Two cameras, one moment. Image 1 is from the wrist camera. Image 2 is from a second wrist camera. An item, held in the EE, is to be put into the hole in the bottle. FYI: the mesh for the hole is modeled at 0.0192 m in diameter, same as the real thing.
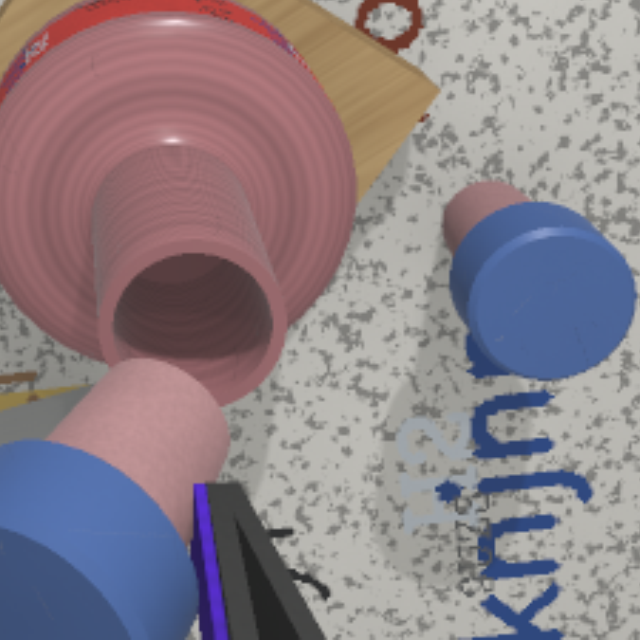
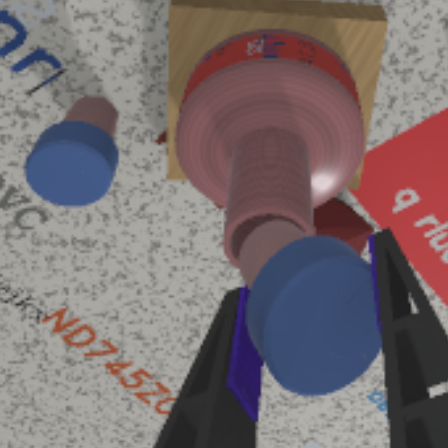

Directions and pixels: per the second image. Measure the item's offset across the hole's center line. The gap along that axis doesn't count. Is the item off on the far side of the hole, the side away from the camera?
No

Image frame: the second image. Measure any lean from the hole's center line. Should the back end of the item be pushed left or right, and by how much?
Left, 20°

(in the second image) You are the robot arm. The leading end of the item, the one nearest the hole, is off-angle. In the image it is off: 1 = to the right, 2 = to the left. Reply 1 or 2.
2

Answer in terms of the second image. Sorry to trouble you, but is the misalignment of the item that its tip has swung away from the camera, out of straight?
Yes

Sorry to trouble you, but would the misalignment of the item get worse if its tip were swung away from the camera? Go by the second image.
Yes

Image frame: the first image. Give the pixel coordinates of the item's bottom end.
(162, 420)

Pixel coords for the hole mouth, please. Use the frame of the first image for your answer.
(192, 327)

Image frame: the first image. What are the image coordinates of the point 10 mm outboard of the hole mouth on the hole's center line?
(201, 371)

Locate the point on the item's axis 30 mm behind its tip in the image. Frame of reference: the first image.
(32, 620)

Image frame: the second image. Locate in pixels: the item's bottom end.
(273, 255)

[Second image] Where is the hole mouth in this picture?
(269, 243)

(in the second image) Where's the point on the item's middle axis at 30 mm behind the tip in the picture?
(328, 324)

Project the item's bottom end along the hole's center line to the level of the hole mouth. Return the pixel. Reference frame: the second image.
(273, 221)

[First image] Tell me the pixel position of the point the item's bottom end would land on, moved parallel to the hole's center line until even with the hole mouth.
(155, 371)

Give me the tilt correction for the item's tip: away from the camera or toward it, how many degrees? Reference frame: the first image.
Away from the camera, 4°

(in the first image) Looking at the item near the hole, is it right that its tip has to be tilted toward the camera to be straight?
No
